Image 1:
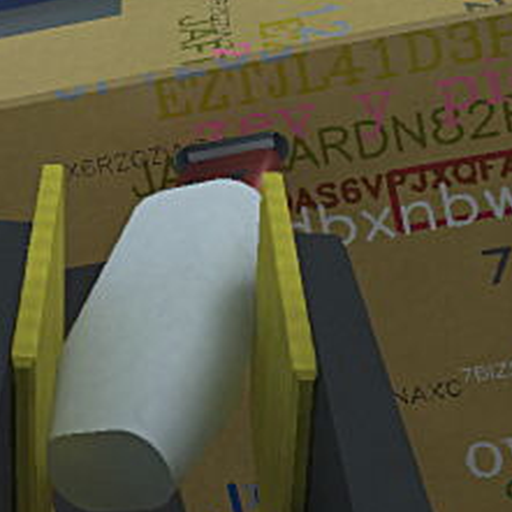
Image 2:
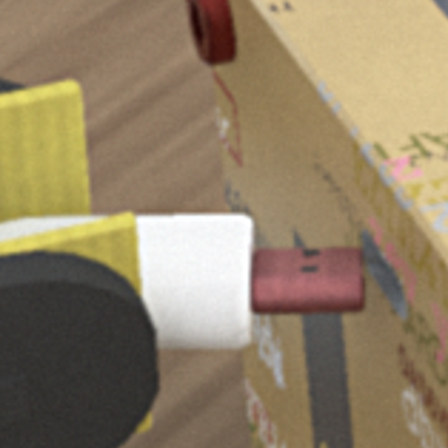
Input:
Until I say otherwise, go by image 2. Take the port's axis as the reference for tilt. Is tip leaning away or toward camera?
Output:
toward

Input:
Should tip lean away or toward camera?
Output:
away

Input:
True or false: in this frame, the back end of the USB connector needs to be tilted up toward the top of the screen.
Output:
False

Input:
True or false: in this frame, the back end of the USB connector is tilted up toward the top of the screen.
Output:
True

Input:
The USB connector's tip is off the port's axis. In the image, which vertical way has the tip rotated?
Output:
Down
